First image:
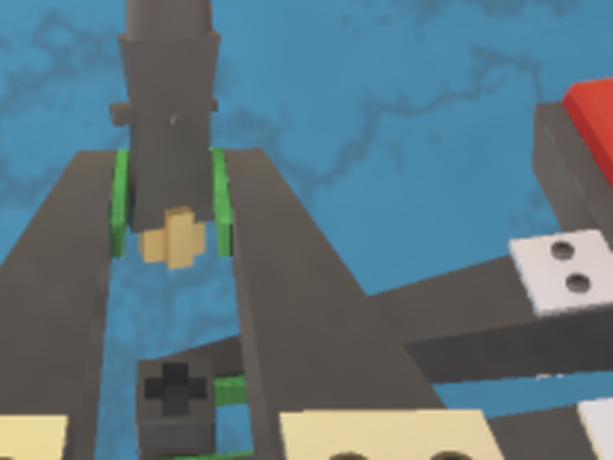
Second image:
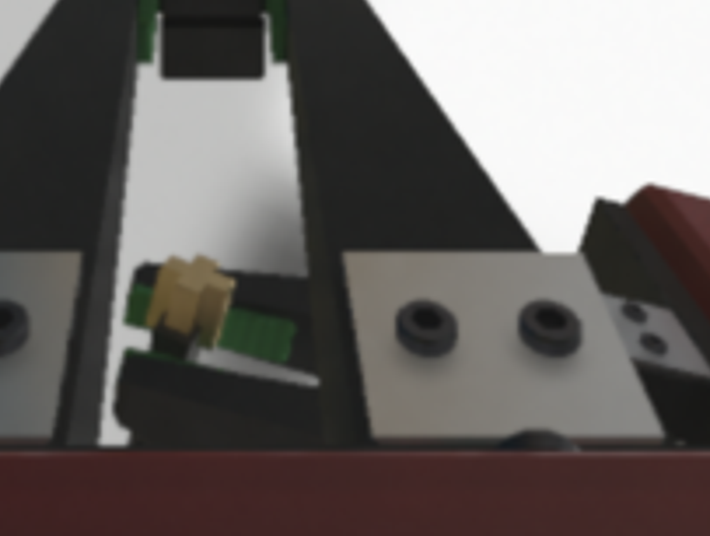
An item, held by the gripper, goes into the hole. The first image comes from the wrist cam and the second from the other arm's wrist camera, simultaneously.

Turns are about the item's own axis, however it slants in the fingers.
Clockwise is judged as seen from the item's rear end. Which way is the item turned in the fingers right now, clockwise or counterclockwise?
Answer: counterclockwise
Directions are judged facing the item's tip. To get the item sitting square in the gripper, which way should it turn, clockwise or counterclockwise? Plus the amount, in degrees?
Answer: 17° counterclockwise
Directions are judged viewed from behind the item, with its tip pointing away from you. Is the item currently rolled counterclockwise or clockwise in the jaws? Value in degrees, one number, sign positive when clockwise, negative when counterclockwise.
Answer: -17
